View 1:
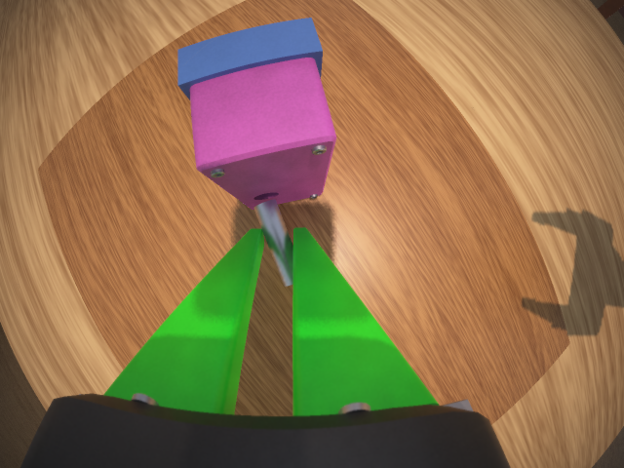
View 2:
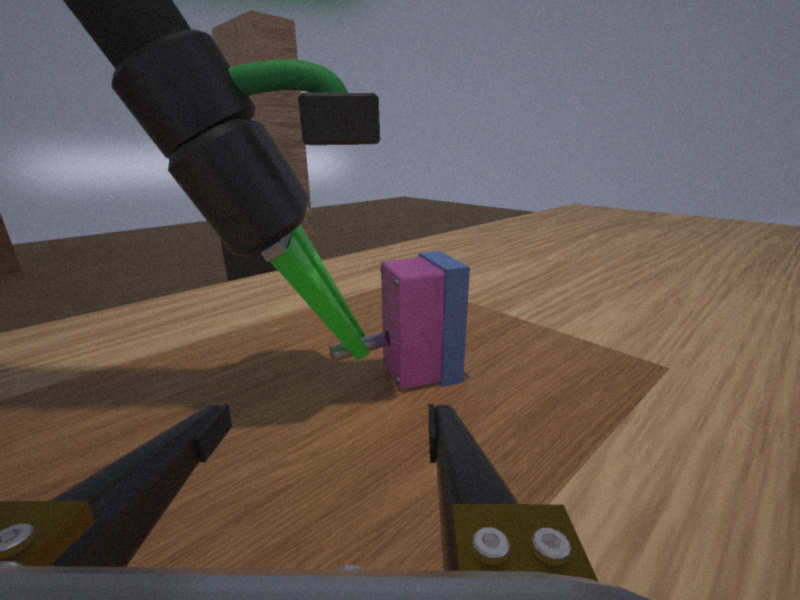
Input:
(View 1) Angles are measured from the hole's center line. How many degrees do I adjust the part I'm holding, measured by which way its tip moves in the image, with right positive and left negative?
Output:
9°
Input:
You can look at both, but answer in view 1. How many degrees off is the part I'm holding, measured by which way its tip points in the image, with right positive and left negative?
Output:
-9°
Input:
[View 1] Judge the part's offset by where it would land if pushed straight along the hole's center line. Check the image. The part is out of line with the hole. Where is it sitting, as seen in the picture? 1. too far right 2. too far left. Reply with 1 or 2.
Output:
2
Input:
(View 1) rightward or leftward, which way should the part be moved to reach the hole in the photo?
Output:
rightward
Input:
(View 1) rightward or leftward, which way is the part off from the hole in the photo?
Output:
leftward
